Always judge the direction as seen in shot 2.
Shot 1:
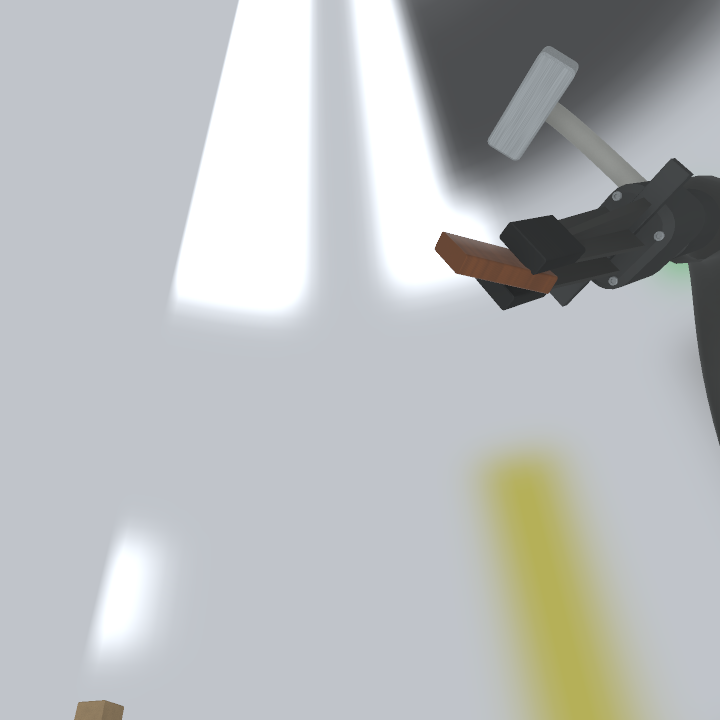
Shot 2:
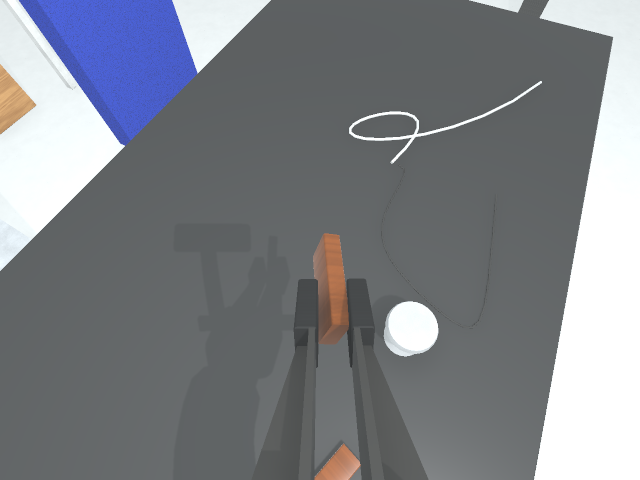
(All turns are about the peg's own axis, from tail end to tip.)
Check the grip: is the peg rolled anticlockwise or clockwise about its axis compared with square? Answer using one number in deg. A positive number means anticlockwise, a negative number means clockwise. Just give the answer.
-17
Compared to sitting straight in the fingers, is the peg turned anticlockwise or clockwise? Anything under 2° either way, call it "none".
clockwise
